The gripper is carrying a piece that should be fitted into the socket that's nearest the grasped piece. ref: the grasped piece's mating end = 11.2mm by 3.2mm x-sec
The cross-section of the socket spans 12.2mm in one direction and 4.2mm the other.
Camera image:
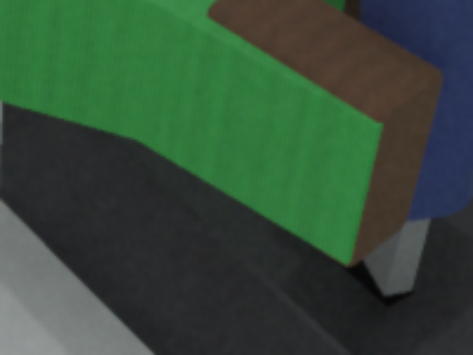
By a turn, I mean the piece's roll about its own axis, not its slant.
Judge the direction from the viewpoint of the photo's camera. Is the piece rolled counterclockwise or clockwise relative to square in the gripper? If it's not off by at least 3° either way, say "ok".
Clockwise

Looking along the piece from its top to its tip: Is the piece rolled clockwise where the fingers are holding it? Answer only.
Yes
